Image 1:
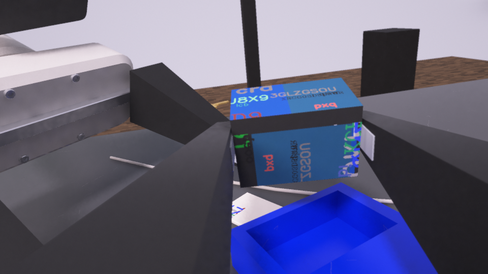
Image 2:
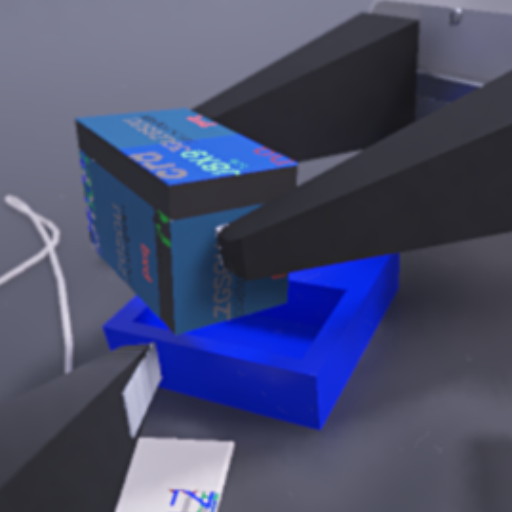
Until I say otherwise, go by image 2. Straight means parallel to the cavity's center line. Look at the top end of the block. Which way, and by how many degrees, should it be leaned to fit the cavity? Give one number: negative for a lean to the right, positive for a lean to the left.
+10°
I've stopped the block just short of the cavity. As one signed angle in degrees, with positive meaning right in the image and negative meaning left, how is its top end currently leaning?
10°
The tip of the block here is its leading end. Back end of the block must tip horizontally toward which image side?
Left
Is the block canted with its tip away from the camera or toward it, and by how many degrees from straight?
Tip toward the camera, 2°
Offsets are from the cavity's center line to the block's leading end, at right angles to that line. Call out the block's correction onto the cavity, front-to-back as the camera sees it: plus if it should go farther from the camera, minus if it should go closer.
+15.9 mm
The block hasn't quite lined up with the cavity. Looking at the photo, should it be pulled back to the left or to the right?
It should be pulled back to the right.
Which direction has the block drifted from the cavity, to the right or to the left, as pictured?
It has drifted to the left.
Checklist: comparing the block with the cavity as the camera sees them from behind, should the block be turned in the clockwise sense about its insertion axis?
No
